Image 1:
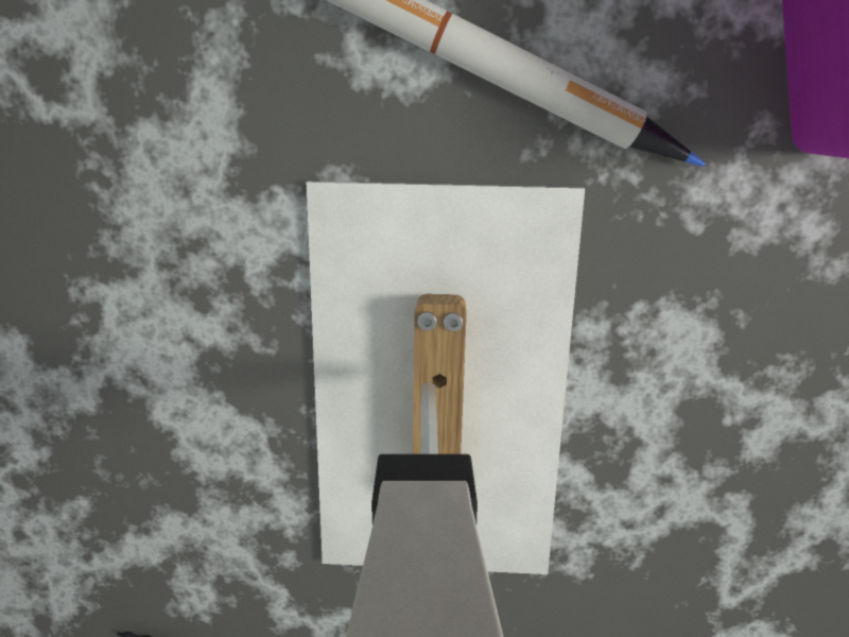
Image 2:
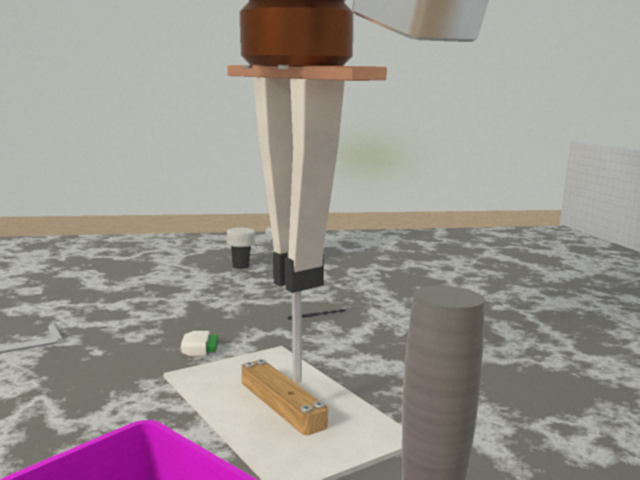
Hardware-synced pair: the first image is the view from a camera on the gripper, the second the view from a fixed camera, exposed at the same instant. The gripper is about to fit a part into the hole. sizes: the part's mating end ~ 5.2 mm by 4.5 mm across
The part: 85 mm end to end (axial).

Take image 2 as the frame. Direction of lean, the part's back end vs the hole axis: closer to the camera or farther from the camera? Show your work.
If it were straight, the part would be seen about 64° from end-on
It's seen about 61° from end-on
Its back end leans 64 - 61 = 3° closer to the camera, so its tip points farther from the camera
Answer: Closer
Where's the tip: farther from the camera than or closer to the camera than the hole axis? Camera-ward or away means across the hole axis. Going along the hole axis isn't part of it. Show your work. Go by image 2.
Image 2: tip at [297, 381], hole at [292, 393]
Image 1: tip at [428, 388], hole at [439, 381]
Let g be the gap along the axis, d the offset away from image 2's camera, and s the offset to the right in image 2
s ≈ 3.0 mm
In image 2 it looks 6.7 mm out along the axis: 0.89 g + 0.46 d = 6.7
In image 1 it looks 2.7 mm out along the axis: 0.41 g + 0.78 d - 0.47 s = 2.7
Solving: g = 6.6 mm, d = 1.8 mm
Answer: Farther
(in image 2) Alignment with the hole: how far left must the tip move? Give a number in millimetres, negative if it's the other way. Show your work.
Tip at [297, 381], hole at [292, 393]
Gap along the axis ≈ 6.6 mm
Pushed straight in, it lands at [297, 391]
Its miss has a component of 5.2 px right
Scale that way ≈ 1.74 px/mm
Offset = 5.2 / 1.74 = 3.0 mm
Answer: 3.0
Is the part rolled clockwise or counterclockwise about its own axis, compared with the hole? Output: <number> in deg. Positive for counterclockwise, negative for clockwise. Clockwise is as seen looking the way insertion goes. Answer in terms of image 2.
1
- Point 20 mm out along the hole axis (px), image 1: [437, 408]
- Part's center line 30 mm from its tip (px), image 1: [428, 432]
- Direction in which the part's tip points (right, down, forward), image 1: [0.00, -0.30, 0.95]
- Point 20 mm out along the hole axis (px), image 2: [292, 360]
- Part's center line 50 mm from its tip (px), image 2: [296, 299]
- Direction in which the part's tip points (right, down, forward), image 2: [-0.01, 0.96, 0.28]
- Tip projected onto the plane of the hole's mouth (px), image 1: [429, 380]
